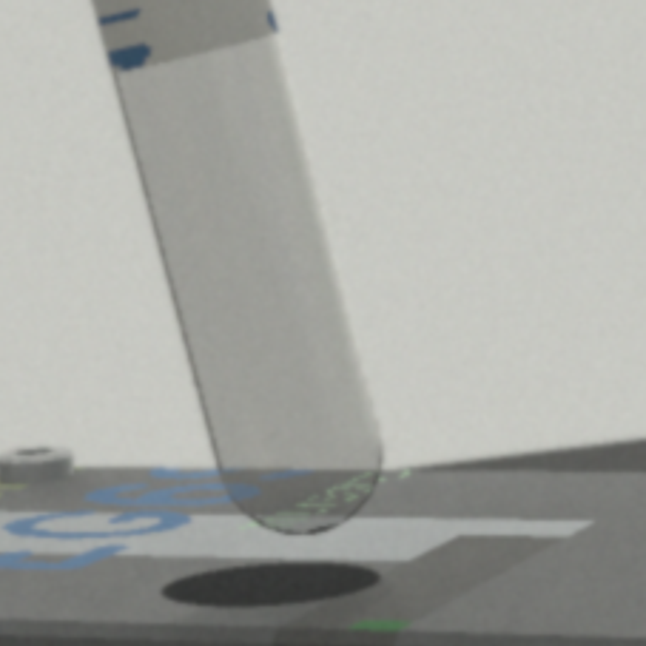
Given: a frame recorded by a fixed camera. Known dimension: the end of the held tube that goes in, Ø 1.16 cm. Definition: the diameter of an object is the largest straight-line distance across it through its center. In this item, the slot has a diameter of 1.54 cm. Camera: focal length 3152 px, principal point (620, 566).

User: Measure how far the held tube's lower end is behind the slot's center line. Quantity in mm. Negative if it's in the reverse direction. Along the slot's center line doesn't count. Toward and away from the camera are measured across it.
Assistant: +0.7
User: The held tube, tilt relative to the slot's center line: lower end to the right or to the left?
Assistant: Right
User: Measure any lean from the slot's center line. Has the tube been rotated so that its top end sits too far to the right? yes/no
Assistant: no
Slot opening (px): (271, 583)
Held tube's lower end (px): (320, 530)
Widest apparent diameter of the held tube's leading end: 33 px
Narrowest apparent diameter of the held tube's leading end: 6 px
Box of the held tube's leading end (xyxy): [304, 525, 336, 535]
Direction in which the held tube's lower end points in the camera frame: [0.23, 0.95, 0.21]
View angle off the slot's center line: 79°
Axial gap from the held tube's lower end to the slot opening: 3.5 mm
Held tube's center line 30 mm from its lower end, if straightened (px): (291, 98)
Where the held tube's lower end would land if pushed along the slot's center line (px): (323, 578)
